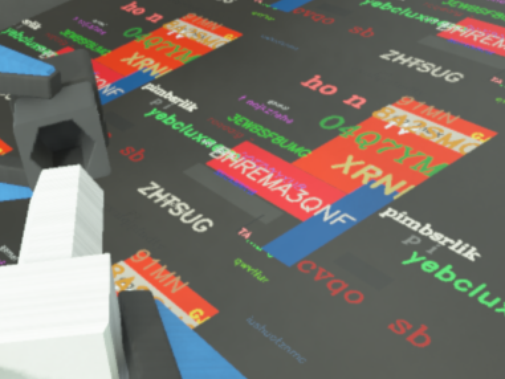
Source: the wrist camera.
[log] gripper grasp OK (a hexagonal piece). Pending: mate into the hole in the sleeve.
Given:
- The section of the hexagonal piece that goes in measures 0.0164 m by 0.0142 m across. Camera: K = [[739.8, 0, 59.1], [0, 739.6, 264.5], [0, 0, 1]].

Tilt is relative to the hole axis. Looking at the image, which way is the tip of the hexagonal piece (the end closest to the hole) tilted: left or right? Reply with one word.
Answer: right

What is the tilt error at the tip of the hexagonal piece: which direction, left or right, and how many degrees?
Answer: Right, 5°

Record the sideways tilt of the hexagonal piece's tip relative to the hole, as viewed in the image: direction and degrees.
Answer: Right, 5°

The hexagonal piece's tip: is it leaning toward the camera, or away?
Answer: toward

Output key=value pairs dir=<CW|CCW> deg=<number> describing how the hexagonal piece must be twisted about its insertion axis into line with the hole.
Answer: dir=CCW deg=3

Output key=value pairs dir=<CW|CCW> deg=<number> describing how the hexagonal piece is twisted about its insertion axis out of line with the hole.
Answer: dir=CW deg=3

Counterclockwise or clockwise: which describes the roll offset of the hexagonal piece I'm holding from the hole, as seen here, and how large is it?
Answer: Clockwise, 3°.
